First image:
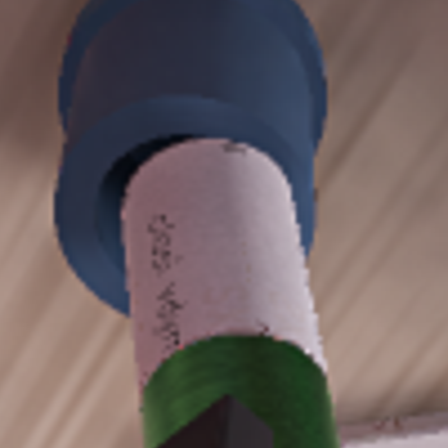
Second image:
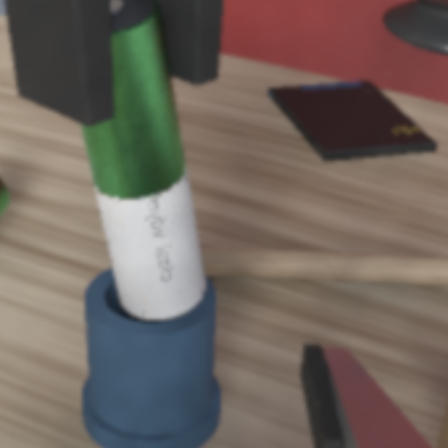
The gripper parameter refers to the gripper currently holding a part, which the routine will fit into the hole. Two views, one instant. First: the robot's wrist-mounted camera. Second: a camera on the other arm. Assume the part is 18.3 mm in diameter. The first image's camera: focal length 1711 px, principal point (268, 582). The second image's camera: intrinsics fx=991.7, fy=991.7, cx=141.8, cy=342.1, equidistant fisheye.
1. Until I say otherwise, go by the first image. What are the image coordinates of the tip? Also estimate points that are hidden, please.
(206, 209)
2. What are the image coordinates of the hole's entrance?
(184, 218)
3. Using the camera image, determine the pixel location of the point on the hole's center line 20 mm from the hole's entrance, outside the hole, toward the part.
(178, 317)
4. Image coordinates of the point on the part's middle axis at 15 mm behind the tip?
(220, 300)
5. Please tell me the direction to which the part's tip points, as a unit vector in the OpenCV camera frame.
[-0.11, -0.75, 0.65]
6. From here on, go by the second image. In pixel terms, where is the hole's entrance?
(150, 295)
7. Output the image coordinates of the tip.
(162, 291)
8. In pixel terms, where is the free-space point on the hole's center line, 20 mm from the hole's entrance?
(149, 215)
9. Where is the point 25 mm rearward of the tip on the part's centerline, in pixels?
(144, 195)
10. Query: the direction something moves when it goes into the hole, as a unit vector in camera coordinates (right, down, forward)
[0.01, 0.80, 0.61]
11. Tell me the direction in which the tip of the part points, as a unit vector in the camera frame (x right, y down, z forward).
[0.16, 0.71, 0.68]
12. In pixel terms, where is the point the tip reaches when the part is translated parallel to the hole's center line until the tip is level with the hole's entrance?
(162, 302)
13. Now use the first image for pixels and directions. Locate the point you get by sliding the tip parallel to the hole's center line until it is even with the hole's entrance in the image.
(207, 196)
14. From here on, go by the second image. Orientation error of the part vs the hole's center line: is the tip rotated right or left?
Right
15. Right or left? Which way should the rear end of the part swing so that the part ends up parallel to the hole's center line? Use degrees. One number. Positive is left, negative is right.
-8
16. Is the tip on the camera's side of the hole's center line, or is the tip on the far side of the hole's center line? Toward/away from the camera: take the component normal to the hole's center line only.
Camera's side
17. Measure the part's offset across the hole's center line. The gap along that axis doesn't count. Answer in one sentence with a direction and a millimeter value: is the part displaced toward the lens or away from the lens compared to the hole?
It is displaced 2.5 mm toward the lens.
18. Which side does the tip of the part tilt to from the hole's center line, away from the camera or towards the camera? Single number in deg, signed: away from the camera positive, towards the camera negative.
6
